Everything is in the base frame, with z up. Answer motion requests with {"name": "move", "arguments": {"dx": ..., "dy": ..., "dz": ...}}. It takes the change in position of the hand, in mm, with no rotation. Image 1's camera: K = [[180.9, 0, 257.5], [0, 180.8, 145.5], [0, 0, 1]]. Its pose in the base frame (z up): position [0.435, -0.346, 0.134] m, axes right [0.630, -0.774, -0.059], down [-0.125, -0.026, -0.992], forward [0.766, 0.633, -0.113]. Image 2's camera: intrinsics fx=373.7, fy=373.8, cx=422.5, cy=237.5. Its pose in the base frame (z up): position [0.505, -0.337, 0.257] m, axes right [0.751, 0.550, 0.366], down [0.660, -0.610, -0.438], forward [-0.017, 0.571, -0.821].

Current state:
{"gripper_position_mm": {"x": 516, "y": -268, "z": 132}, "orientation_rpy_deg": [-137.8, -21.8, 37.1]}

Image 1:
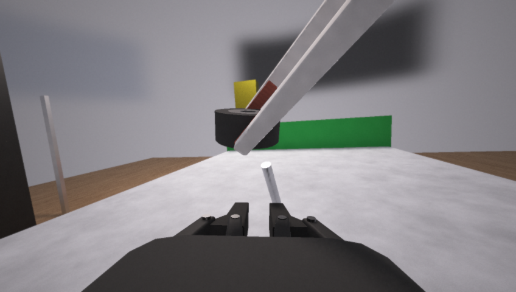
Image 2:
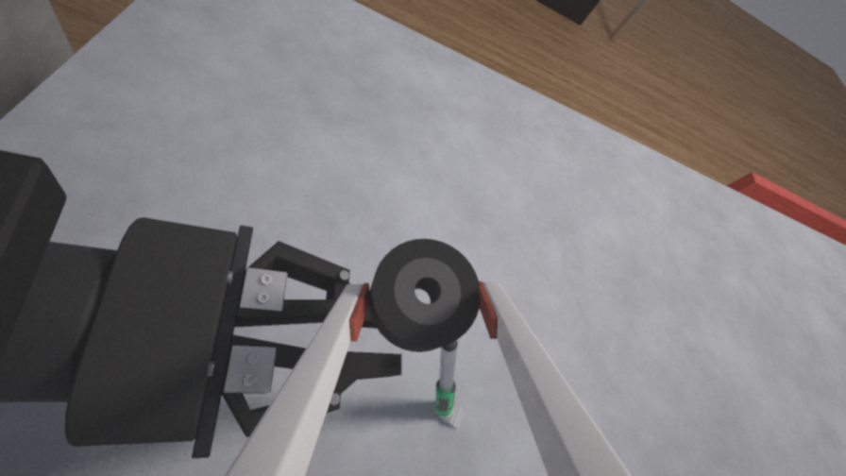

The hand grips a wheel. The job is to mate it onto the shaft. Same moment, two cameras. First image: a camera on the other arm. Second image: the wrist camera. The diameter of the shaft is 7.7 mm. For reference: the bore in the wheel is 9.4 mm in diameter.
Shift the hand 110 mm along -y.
{"name": "move", "arguments": {"dx": 0, "dy": -110, "dz": 0}}
